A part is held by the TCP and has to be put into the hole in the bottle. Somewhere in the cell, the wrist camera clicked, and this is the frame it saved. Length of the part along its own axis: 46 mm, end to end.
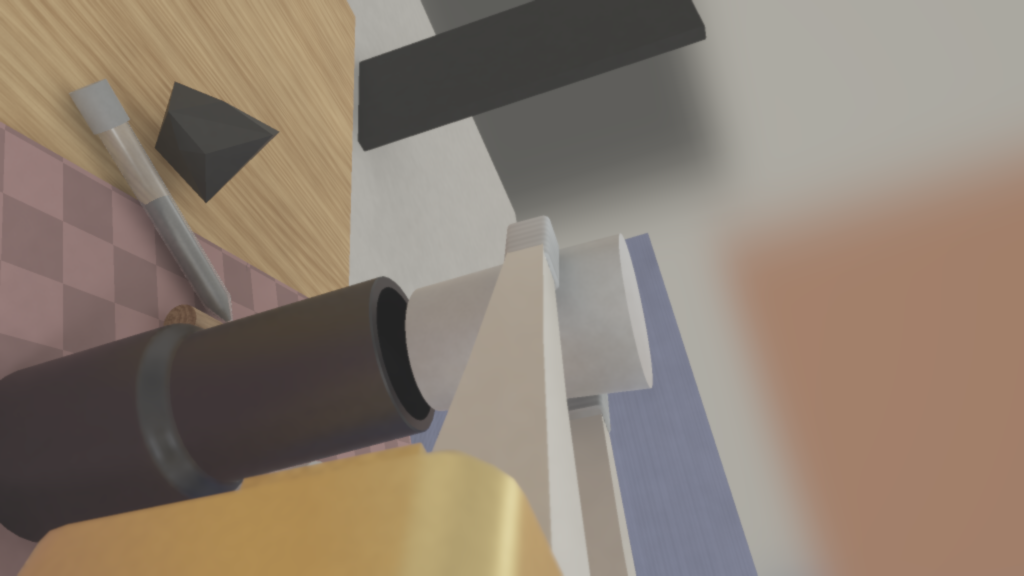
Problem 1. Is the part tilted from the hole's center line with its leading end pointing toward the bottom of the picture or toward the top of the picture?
Up
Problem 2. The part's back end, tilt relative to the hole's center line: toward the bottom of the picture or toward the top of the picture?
Down
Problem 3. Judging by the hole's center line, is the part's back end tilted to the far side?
No
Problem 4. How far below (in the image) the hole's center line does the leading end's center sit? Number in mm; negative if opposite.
1
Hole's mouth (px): [406, 352]
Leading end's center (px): [432, 348]
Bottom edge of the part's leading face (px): [444, 409]
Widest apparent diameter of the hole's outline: 138 px
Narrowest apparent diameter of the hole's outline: 44 px
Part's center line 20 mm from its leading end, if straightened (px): [518, 324]
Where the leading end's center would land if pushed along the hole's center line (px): [405, 356]
